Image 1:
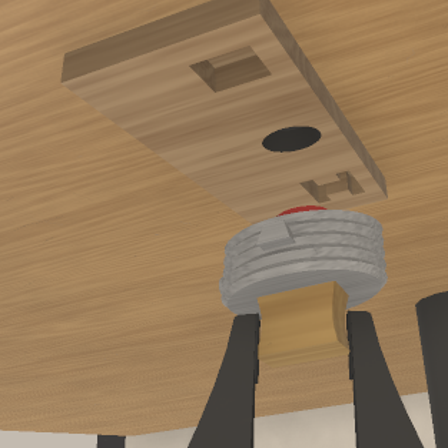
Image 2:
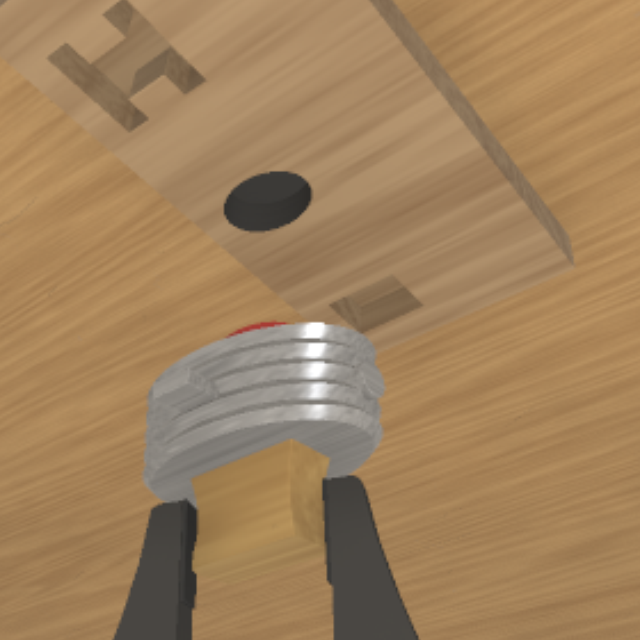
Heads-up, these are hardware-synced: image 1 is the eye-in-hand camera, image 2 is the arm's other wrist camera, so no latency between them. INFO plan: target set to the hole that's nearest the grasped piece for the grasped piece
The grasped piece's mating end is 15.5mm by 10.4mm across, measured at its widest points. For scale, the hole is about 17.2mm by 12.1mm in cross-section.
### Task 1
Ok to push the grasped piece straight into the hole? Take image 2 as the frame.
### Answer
Not yet. Tilt the grasped piece's tail end 6 degrees left and 6 degrees closer to the camera, pivoting on its leading end. Shift the grasped piece 1 mm left and 5 mm closer to the camera. Then slide it straight in.

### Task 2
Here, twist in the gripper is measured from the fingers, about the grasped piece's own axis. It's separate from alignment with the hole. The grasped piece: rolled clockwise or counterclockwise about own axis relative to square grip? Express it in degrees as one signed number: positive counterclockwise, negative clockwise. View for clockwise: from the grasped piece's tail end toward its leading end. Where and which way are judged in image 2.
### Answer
24
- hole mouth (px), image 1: (291, 139)
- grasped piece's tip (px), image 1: (302, 217)
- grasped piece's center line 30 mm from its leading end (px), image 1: (303, 330)
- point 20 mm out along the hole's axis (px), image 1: (295, 203)
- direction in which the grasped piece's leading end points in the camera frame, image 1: [-0.06, -0.84, 0.53]
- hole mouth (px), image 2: (267, 202)
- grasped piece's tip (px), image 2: (257, 342)
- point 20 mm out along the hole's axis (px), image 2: (258, 288)
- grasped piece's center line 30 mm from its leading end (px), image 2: (260, 521)
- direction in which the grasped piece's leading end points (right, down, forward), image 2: [-0.06, -0.84, 0.53]
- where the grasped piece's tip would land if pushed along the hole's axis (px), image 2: (269, 225)
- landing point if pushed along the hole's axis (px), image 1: (295, 128)
